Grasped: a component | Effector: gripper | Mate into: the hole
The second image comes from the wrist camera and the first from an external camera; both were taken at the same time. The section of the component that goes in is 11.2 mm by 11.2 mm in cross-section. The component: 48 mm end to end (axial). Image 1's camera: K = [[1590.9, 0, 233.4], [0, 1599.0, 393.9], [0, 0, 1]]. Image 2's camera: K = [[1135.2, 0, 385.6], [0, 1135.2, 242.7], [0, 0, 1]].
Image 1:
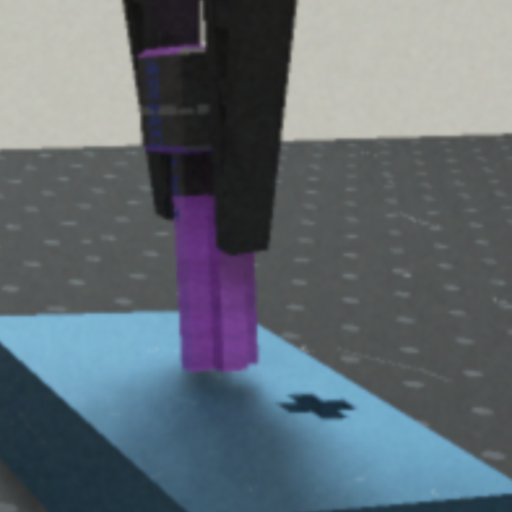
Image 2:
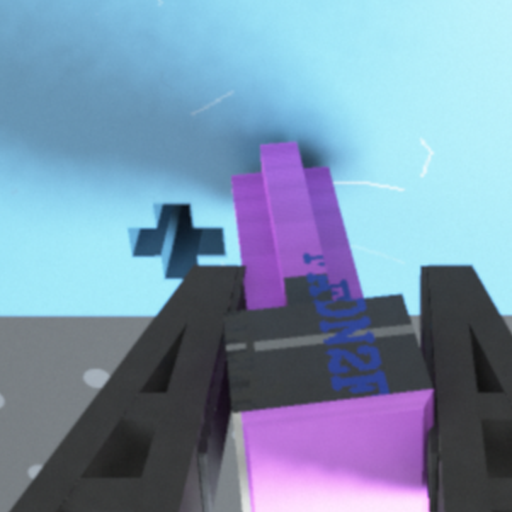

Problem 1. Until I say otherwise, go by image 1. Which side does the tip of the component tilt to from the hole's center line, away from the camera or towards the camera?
towards
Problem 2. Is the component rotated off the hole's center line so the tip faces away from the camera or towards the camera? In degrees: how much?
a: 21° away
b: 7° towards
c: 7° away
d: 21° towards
b
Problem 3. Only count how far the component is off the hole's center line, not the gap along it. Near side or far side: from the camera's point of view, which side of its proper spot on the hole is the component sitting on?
Far side
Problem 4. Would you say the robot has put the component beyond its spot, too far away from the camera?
Yes
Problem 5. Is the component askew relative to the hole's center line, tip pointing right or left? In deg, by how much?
8° right
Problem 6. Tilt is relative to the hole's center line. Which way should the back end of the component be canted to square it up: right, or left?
It should be canted right.
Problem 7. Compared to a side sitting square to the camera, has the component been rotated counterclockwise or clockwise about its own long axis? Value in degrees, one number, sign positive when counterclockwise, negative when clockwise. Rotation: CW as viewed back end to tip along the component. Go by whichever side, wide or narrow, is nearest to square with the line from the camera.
25
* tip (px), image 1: (220, 366)
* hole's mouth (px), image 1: (317, 405)
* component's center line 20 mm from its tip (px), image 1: (214, 235)
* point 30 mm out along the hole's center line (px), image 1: (341, 207)
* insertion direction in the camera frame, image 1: [-0.10, 0.95, 0.30]
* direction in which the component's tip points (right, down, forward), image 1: [0.04, 0.98, 0.18]
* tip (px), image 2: (281, 186)
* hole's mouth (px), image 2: (176, 243)
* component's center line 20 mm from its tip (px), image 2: (300, 285)
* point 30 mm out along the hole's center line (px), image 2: (134, 424)
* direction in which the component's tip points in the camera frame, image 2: [-0.17, -0.54, 0.82]
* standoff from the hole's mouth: 2 mm
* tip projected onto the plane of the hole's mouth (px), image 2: (282, 174)
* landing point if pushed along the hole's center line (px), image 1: (218, 381)
